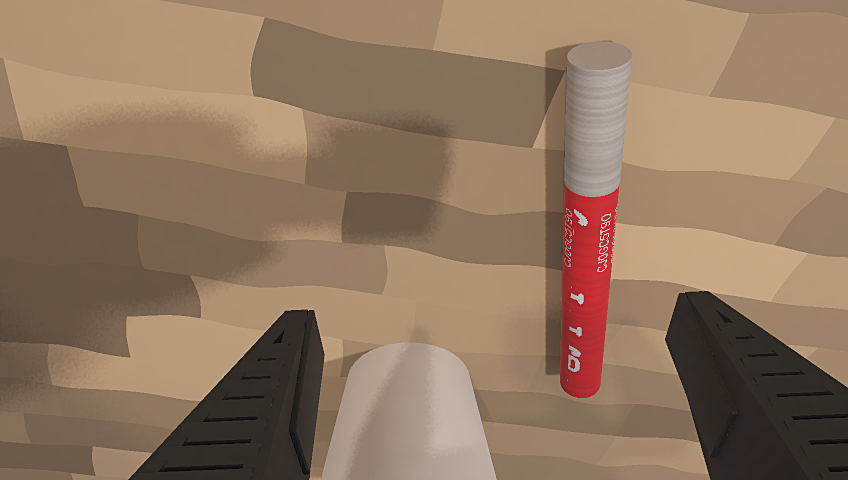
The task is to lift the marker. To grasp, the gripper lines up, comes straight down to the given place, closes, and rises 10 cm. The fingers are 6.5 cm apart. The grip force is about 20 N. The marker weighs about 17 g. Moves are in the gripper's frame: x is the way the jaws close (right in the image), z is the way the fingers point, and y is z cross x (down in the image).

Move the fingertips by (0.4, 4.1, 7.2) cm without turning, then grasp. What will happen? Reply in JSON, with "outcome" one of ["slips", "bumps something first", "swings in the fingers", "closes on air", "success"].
{"outcome": "bumps something first"}
